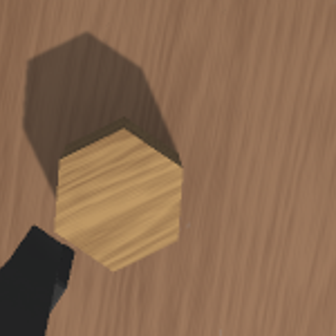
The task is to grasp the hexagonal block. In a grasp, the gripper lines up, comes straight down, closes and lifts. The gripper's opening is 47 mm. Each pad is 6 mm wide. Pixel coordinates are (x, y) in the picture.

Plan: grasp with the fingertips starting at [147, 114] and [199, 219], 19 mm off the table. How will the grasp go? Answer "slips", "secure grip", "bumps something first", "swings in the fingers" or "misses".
slips
